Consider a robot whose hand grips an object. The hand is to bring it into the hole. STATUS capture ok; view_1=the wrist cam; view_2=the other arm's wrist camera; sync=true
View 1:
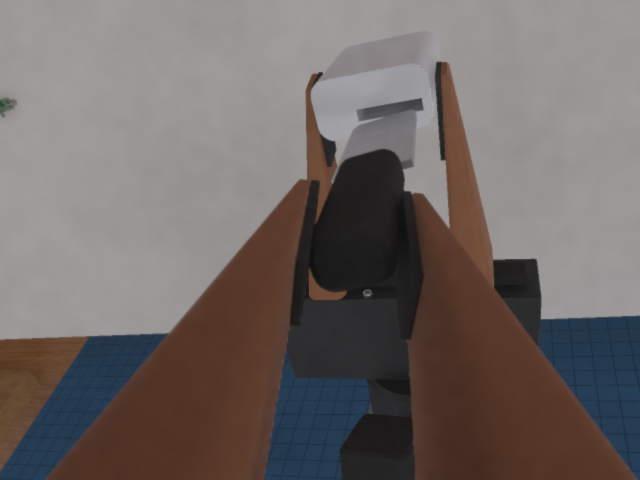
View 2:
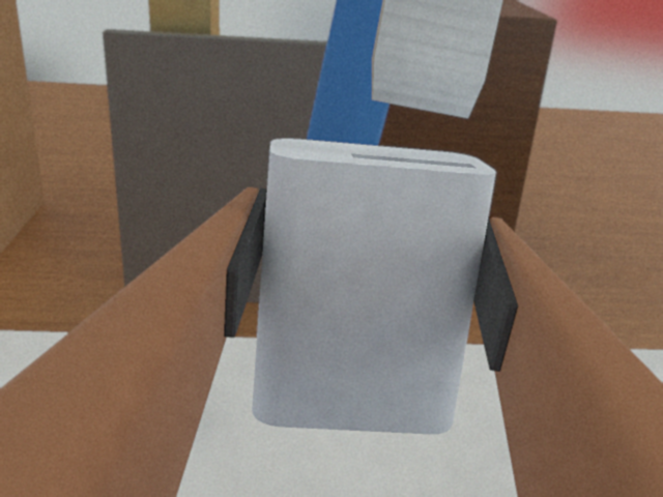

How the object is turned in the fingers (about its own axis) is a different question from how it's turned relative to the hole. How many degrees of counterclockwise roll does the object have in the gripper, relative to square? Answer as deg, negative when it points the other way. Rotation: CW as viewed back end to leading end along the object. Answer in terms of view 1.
25

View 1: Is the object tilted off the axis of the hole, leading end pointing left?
yes

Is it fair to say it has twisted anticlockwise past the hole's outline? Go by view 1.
Yes

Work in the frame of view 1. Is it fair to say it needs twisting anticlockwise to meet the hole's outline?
No

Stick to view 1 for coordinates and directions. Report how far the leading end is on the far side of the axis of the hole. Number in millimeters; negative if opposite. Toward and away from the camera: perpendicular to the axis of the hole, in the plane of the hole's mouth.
-0.1

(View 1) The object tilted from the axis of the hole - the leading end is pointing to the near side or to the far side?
far side
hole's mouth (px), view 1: (389, 110)
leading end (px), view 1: (385, 118)
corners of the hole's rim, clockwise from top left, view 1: (356, 109), (421, 97), (423, 110), (358, 121)
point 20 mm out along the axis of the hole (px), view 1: (382, 126)
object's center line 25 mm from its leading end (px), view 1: (381, 134)
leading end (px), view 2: (420, 109)
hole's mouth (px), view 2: (413, 160)
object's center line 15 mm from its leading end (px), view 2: (435, 35)
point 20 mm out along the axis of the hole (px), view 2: (426, 64)
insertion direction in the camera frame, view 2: [-0.10, 0.95, 0.30]
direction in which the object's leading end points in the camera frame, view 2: [-0.18, 0.96, 0.21]
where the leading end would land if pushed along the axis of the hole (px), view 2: (413, 160)
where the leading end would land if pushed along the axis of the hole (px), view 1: (389, 109)
